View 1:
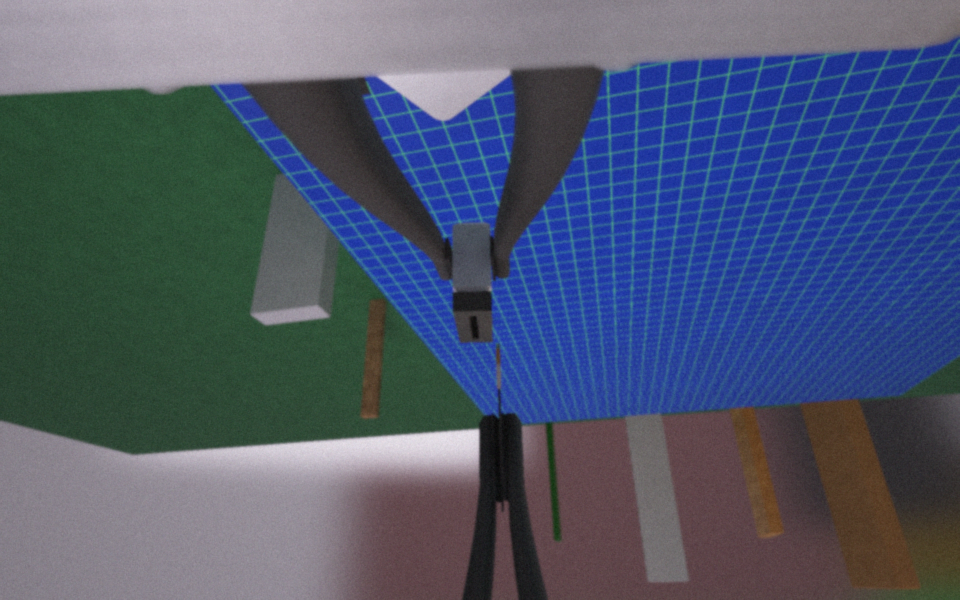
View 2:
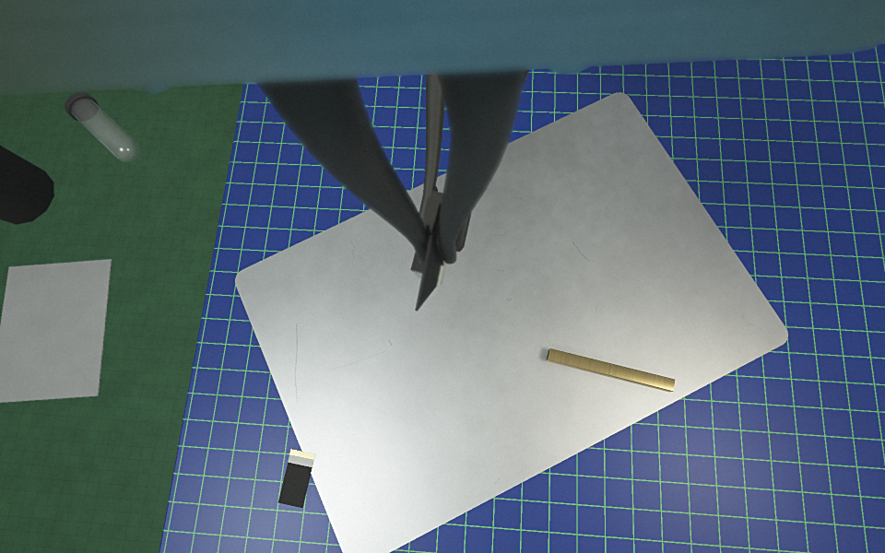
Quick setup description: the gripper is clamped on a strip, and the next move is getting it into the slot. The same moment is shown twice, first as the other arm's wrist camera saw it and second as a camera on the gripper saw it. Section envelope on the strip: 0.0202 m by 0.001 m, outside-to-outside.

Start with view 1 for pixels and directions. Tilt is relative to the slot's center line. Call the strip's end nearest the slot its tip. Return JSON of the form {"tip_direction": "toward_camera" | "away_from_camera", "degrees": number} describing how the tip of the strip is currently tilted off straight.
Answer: {"tip_direction": "toward_camera", "degrees": 18}
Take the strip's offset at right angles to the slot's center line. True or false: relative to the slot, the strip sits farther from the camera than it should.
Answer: True
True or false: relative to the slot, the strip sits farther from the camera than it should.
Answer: True
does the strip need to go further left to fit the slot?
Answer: yes
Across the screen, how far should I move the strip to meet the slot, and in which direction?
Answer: 6 mm to the left
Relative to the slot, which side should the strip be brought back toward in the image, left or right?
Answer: Left
